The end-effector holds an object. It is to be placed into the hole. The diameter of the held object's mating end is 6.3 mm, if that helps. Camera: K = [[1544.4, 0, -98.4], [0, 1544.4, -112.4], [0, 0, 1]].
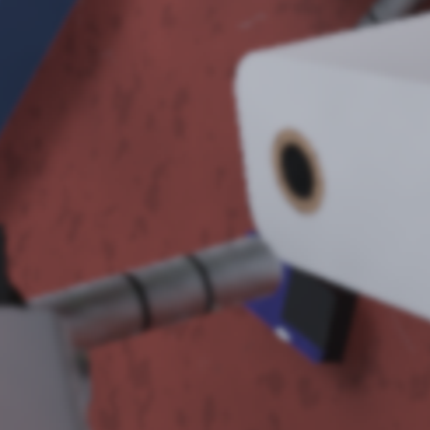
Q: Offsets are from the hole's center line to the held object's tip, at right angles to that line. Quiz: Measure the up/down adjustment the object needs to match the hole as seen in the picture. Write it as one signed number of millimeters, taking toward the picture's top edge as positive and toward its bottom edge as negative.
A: +8.6 mm
